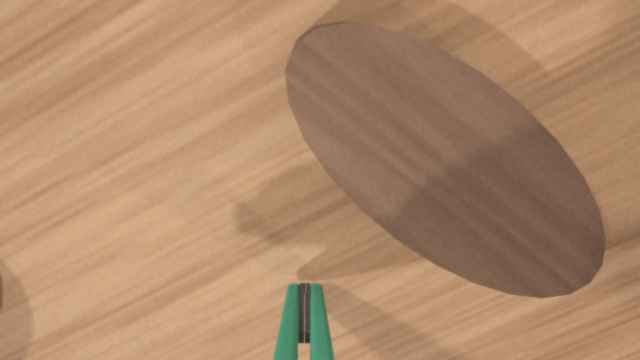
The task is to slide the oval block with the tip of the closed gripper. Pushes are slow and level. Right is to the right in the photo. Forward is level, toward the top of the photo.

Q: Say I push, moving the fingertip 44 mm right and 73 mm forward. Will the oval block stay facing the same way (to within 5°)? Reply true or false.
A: false

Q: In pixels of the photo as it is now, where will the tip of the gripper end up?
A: [425, 111]

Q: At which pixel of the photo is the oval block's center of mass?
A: [443, 161]

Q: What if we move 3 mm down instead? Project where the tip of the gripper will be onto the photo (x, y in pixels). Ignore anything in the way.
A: [305, 284]

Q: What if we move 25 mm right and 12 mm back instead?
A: [365, 312]
